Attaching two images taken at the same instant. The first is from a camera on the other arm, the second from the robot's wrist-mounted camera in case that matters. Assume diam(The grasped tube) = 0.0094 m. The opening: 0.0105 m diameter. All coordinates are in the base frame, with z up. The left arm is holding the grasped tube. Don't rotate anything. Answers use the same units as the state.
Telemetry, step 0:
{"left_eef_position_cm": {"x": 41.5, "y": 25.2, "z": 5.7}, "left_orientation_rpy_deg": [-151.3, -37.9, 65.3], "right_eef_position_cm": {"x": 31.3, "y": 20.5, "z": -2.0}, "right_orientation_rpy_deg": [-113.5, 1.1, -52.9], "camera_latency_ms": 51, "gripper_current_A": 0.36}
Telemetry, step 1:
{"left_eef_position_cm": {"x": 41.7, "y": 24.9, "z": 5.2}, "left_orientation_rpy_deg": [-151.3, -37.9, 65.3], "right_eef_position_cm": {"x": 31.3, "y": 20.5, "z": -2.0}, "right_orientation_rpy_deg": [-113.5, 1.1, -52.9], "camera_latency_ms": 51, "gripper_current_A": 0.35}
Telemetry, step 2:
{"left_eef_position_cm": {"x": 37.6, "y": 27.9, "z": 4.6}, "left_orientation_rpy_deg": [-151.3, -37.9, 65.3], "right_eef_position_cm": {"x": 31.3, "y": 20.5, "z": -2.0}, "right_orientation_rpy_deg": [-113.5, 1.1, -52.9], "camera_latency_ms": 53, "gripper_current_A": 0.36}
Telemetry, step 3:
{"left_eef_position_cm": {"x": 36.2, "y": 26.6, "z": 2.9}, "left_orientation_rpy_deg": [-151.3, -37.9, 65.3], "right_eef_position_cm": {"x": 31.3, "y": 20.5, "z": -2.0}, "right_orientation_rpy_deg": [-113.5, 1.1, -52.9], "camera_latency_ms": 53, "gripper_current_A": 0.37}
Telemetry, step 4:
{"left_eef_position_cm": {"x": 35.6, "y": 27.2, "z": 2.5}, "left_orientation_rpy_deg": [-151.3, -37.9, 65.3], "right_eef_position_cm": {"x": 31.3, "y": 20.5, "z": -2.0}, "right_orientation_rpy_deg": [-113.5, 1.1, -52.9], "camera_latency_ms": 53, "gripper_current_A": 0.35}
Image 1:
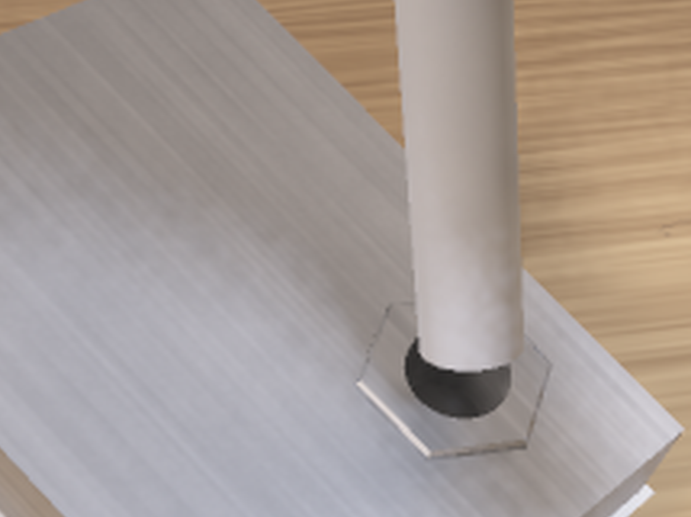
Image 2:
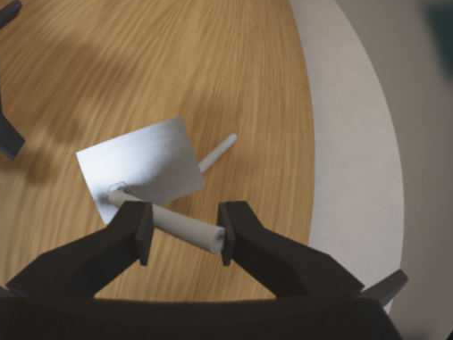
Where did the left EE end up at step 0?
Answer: {"x": 41.5, "y": 25.2, "z": 5.7}

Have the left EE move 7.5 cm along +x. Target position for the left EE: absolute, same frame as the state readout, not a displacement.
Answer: {"x": 43.1, "y": 27.2, "z": 2.5}
